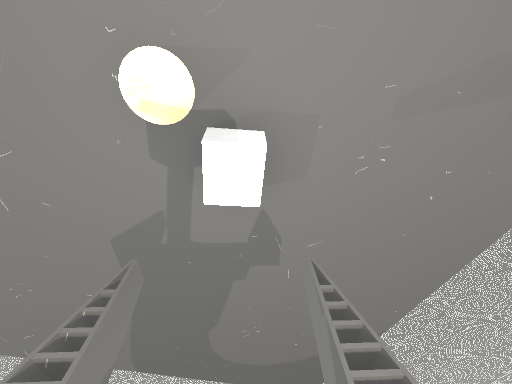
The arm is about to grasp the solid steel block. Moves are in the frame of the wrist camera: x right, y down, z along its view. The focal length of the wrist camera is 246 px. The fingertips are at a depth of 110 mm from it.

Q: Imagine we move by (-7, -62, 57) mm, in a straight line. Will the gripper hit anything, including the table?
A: No.

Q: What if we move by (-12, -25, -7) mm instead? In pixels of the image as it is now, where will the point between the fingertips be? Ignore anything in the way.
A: (193, 214)

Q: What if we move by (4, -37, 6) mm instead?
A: (233, 186)

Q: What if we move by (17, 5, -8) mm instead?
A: (262, 287)

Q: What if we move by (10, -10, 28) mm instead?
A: (248, 236)
